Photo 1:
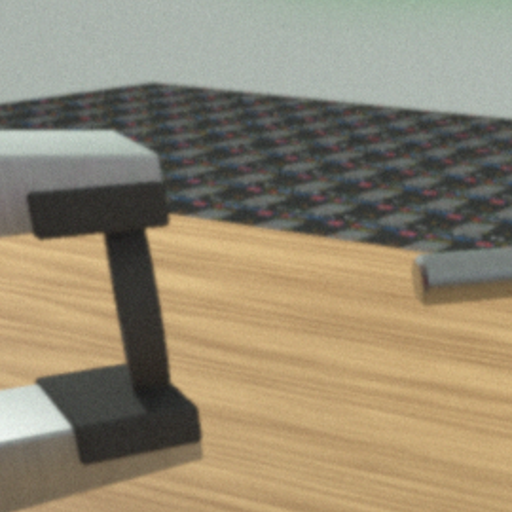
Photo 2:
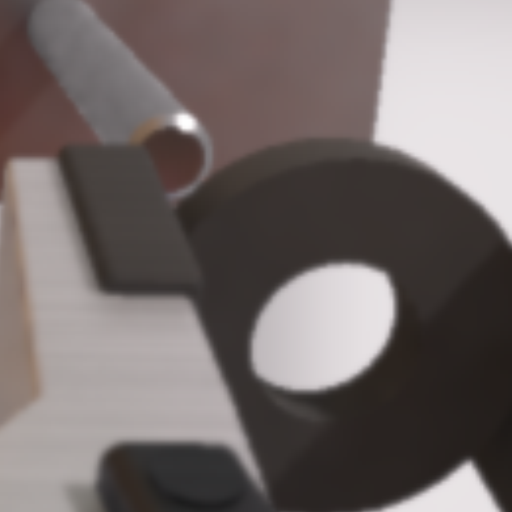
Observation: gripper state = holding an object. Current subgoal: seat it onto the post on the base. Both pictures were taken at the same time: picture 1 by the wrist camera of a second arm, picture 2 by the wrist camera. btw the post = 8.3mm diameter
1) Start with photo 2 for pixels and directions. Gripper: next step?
It's lined up and straight, so guide it straight on.

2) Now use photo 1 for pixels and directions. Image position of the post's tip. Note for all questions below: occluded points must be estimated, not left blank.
[417, 281]

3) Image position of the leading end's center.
[155, 299]

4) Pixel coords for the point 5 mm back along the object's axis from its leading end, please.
[119, 302]

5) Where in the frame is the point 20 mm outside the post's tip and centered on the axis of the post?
[291, 292]

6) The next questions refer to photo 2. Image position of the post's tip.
[170, 159]

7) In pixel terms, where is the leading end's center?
[312, 315]

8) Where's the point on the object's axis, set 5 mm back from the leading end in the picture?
[335, 342]

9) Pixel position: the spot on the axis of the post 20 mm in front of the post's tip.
[227, 229]

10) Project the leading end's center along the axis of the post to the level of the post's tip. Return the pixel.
[177, 156]

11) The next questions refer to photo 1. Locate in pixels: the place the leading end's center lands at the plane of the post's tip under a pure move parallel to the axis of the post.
[416, 276]
